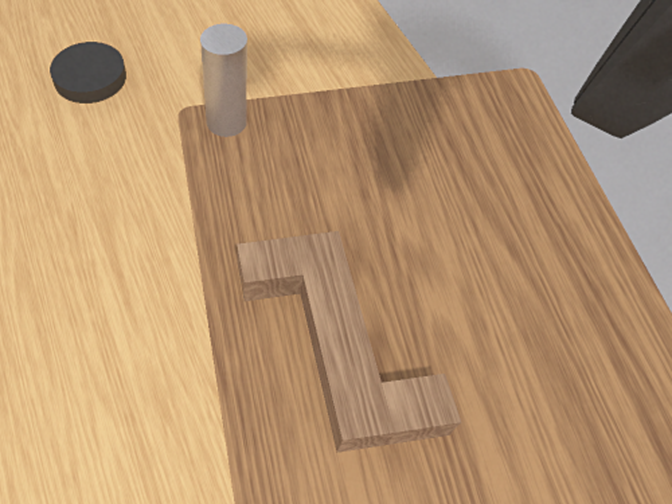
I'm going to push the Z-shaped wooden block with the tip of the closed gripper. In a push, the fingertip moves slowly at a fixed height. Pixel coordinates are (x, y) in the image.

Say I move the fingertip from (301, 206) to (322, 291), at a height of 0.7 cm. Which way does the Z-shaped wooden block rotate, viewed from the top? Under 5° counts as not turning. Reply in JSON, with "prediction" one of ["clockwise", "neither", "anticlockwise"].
{"prediction": "neither"}
